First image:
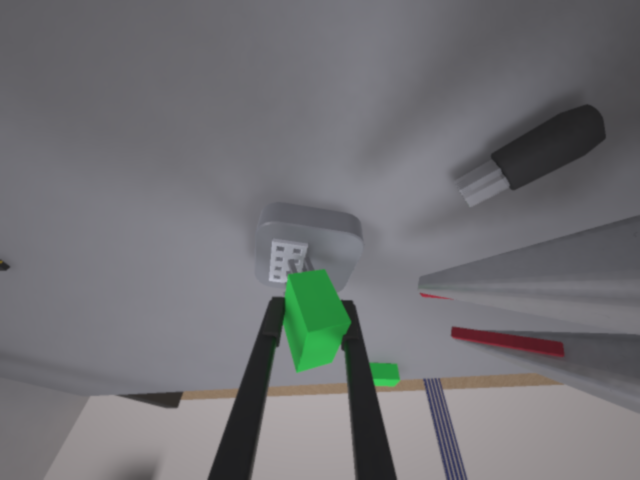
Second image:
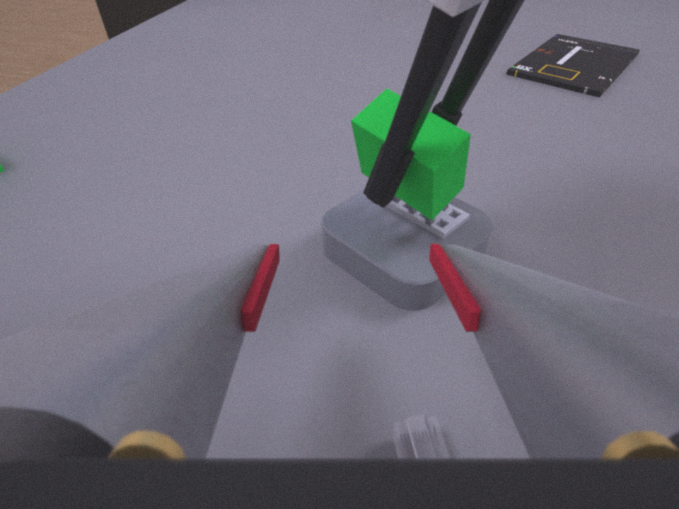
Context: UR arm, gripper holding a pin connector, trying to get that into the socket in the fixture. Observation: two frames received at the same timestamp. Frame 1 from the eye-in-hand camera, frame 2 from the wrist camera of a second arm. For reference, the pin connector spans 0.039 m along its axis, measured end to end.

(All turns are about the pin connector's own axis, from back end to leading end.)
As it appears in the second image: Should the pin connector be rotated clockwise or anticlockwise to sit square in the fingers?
Anticlockwise
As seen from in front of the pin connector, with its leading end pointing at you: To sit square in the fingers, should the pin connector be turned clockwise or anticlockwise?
Clockwise
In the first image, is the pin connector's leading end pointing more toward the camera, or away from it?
Away
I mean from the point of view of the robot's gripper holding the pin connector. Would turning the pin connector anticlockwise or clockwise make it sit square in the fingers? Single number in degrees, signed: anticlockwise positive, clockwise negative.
+8.1
